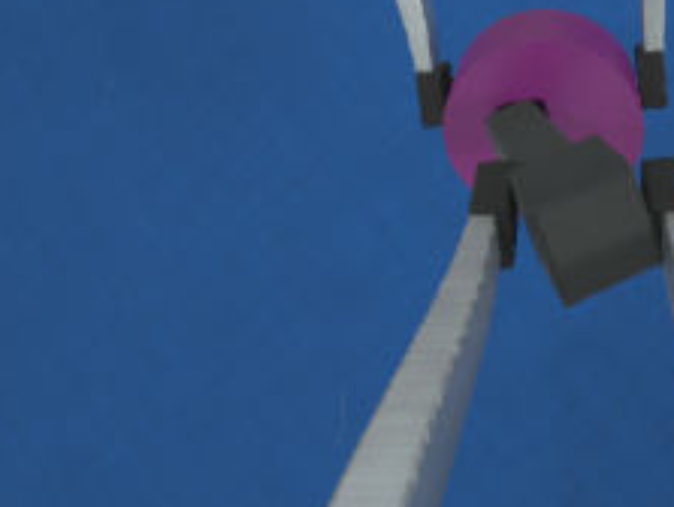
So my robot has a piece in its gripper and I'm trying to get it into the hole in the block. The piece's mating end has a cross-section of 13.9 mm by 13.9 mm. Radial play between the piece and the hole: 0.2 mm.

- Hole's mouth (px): (523, 123)
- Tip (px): (515, 130)
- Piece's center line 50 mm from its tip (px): (565, 194)
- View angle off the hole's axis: 30°
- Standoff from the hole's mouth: 0.0052 m
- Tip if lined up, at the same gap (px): (522, 133)
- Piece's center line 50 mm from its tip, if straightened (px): (500, 256)
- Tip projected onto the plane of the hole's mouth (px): (517, 121)
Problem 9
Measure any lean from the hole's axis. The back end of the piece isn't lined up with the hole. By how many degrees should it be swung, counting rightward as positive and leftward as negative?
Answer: -13°
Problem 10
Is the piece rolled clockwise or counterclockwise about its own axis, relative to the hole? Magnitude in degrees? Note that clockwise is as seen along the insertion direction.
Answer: Counterclockwise, 4°
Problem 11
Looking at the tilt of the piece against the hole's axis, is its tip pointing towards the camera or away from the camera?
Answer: Away
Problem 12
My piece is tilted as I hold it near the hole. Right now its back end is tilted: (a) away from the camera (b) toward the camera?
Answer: b
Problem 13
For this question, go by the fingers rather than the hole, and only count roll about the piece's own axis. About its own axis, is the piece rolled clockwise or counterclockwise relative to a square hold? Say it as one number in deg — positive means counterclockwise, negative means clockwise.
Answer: +18
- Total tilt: 21°
